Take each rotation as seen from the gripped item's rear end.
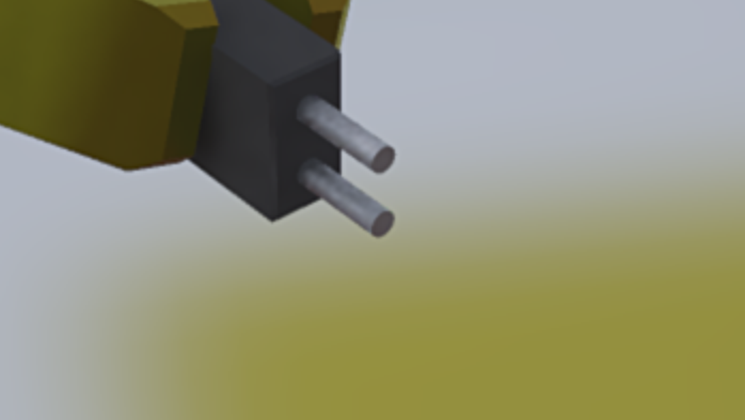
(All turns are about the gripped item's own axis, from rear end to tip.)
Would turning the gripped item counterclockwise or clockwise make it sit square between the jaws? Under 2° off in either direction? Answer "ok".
counterclockwise
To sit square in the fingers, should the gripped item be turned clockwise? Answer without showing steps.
no
